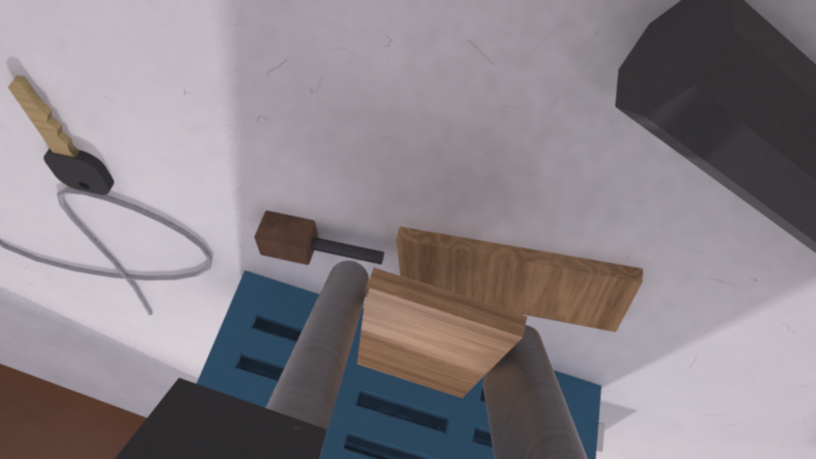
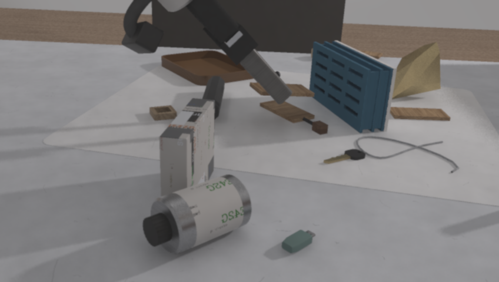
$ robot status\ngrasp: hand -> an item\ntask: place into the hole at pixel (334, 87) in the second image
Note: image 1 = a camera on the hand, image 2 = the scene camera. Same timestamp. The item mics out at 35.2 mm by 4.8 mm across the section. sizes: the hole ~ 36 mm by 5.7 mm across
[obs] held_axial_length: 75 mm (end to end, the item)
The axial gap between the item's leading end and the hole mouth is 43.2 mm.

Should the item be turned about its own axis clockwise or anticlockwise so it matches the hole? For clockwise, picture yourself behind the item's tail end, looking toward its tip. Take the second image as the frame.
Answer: anticlockwise
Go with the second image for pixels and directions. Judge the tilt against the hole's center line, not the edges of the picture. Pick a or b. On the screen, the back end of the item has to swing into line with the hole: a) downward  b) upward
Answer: a
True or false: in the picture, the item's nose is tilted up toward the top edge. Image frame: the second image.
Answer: False
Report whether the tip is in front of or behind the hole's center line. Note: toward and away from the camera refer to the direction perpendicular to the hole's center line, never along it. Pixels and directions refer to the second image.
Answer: in front
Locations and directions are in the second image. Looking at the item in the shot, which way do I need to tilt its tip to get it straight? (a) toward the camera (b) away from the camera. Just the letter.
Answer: a
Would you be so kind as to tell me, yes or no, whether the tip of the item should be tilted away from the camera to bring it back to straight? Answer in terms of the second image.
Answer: No
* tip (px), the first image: (411,373)
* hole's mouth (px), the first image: (403,411)
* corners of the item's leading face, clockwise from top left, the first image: (361,349), (465,383), (462,398), (357,364)
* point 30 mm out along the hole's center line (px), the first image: (423,390)
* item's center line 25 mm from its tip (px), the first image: (420,355)
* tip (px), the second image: (307,90)
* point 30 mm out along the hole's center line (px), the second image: (314,88)
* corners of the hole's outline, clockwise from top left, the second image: (329,81), (341,89), (340,93), (328,85)
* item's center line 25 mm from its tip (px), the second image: (290,89)
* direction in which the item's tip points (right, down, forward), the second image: [0.90, -0.02, 0.43]
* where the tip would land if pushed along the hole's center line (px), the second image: (337,88)
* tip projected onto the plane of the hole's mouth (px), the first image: (384,407)
